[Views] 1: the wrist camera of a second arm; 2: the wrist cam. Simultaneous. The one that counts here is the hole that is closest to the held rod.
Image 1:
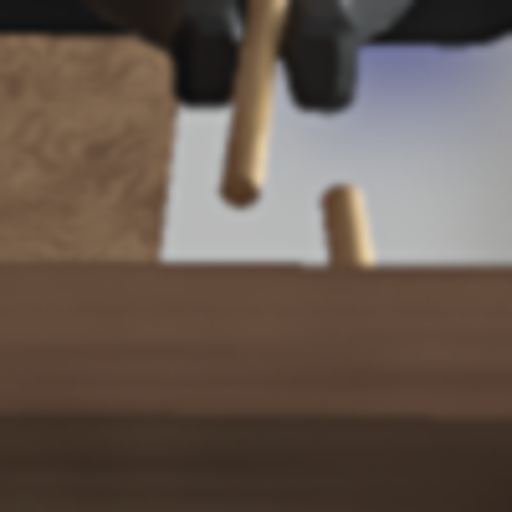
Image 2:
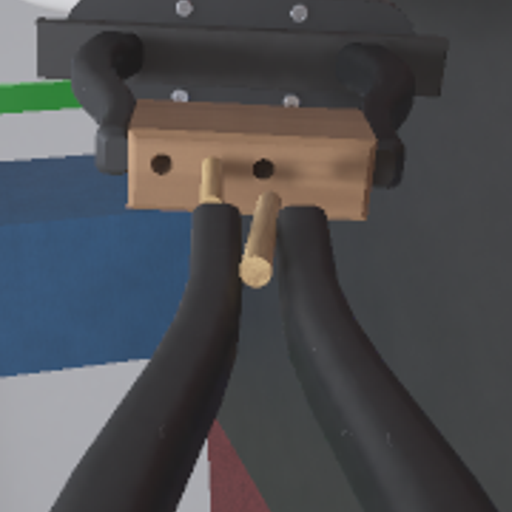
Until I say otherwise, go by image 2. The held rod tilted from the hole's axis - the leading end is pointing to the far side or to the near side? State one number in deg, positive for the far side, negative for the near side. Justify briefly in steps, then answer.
If it were straight, the held rod would be seen about 22° from end-on
It's seen about 12° from end-on
Its tail end leans 22 - 12 = 10° to the near side, so its leading end points to the far side
Final answer: 10
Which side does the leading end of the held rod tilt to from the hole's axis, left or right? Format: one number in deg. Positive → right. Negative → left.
4
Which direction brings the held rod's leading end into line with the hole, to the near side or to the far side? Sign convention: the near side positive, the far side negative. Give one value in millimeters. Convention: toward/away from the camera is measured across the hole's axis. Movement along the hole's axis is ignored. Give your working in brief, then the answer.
Image 2: leading end at [269, 202], hole at [263, 169]
Image 1: leading end at [239, 192], hole at [244, 319]
Let g be the gap along the axis, d the offset away from image 2's camera, and s the offset to the right in image 2
s ≈ 0.3 mm
In image 2 it looks 5.8 mm out along the axis: 0.34 g + 0.94 d = 5.8
In image 1 it looks 12.3 mm out along the axis: 0.54 g - 0.81 d + 0.23 s = 12.3
Solving: g = 20.7 mm, d = -1.3 mm
Final answer: -1.3
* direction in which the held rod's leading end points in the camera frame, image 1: [-0.14, 0.68, -0.72]
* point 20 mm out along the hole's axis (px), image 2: [268, 207]
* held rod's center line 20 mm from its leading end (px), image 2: [264, 230]
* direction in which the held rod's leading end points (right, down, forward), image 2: [0.14, -0.23, 0.96]
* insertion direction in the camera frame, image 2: [0.04, -0.38, 0.92]
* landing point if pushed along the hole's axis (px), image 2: [264, 163]
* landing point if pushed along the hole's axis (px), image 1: [244, 306]
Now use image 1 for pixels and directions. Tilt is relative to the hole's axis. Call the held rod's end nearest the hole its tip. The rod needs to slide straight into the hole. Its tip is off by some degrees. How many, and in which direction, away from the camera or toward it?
9 degrees, away from the camera.
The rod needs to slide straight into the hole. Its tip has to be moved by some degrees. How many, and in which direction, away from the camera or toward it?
9 degrees, toward the camera.
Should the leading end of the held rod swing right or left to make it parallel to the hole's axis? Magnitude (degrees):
7° right
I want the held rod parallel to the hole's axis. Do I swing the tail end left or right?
left
